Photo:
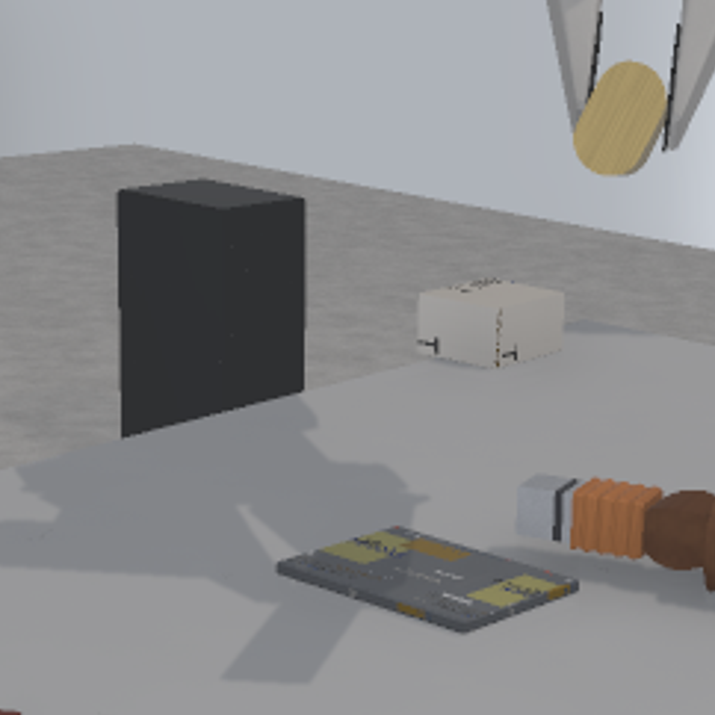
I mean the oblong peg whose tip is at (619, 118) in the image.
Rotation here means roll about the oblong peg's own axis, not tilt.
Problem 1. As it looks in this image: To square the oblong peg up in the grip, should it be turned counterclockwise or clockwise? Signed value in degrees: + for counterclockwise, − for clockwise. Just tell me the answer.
20.1
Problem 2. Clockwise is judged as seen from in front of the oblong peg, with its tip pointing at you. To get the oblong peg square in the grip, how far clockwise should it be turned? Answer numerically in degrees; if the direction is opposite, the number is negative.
-20.1
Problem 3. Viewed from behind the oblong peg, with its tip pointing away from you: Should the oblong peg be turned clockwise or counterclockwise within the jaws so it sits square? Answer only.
Clockwise
